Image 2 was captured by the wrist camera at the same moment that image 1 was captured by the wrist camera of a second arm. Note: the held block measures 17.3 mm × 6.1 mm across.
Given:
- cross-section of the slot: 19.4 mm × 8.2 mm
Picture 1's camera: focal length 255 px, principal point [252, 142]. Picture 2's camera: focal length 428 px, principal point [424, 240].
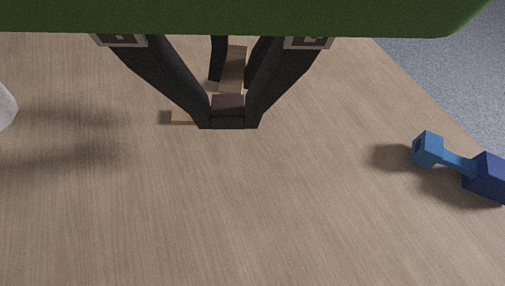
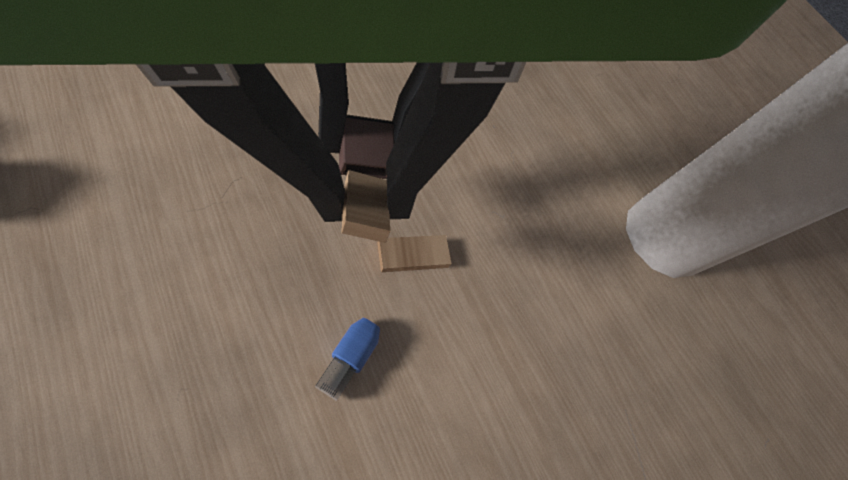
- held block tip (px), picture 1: [230, 93]
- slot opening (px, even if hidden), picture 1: [228, 100]
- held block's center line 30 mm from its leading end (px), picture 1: [235, 56]
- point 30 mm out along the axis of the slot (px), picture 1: [229, 77]
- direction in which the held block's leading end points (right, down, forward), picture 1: [-0.13, 0.98, -0.14]
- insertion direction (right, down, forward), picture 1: [0.04, 0.75, -0.66]
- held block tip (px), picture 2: [365, 180]
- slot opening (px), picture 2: [367, 171]
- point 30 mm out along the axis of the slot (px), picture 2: [369, 234]
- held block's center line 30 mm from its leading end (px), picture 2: [366, 219]
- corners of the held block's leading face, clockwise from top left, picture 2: [348, 169], [386, 180], [382, 191], [345, 181]
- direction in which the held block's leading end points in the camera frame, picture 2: [-0.11, -0.62, 0.78]
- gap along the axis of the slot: 5.6 mm
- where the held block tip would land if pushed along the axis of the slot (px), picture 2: [365, 169]
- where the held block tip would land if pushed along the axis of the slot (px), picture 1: [230, 98]

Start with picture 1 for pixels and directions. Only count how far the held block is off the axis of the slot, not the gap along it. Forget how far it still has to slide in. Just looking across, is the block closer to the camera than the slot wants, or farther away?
closer

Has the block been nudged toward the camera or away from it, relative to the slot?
Toward it

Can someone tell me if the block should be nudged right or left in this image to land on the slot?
It should be nudged left.

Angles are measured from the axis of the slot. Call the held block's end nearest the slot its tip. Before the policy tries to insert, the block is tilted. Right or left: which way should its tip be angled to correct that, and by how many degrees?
Right, 6 degrees

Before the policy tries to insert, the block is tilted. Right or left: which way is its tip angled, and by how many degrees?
Left, 6 degrees

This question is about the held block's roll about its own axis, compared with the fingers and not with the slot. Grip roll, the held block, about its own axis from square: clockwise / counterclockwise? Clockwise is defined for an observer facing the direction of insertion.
clockwise

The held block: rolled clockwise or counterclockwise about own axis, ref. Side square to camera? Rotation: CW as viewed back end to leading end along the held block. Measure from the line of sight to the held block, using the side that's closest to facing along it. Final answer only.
clockwise

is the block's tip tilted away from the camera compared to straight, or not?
yes

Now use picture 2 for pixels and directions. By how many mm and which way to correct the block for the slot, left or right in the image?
0.7 mm right

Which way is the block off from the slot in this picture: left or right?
left

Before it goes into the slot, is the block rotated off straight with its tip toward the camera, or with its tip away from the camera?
It's rotated with its tip away from the camera.

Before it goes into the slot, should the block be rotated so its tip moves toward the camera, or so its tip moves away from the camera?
It should be rotated so its tip moves toward the camera.
